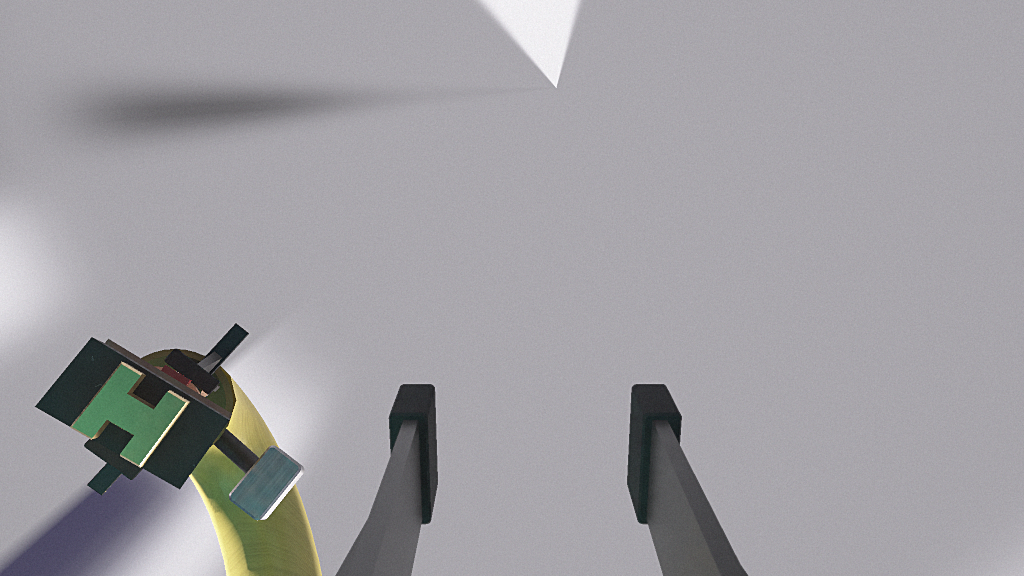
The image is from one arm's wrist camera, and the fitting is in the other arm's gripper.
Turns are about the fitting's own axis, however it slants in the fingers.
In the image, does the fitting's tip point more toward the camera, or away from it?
Toward
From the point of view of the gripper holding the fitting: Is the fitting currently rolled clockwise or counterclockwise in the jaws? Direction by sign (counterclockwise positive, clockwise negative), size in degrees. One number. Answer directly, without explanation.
-5.9
